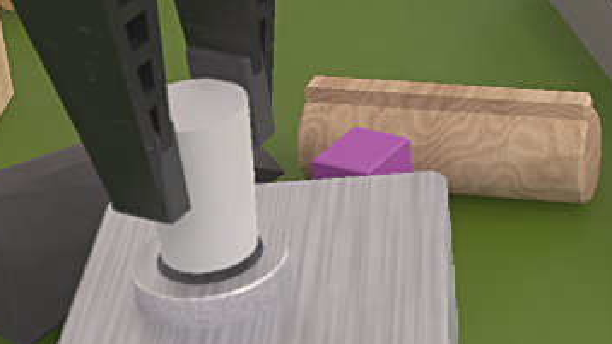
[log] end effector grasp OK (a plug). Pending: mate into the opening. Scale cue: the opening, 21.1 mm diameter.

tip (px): (209, 246)
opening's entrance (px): (210, 254)
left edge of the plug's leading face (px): (161, 254)
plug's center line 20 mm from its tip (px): (197, 157)
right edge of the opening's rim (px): (263, 244)
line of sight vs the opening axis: 59°
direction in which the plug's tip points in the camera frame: [0.03, 0.93, 0.37]
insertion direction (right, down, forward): [0.03, 0.93, 0.37]
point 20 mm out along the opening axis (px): (198, 166)
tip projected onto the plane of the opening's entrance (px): (210, 254)
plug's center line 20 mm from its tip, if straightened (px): (197, 157)
